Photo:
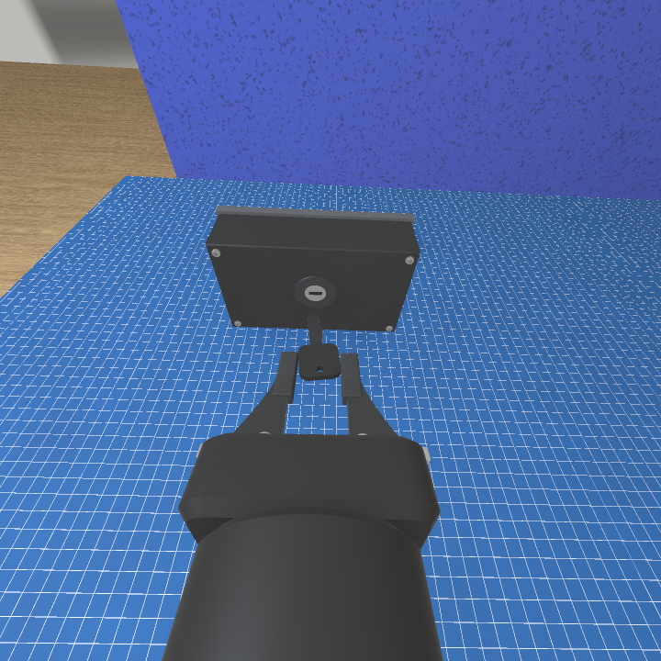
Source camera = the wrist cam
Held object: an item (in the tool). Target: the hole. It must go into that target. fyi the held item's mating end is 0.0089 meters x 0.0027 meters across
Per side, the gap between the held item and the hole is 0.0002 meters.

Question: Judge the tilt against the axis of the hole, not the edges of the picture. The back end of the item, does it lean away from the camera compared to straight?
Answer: No
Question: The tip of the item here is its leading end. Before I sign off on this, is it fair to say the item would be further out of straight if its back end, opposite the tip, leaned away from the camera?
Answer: No
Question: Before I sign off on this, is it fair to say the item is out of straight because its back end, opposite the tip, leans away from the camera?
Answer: No
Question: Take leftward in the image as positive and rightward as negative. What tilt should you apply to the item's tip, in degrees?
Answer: -6°
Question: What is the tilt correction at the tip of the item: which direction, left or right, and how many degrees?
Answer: Right, 6°
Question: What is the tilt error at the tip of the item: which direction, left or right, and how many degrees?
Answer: Left, 6°
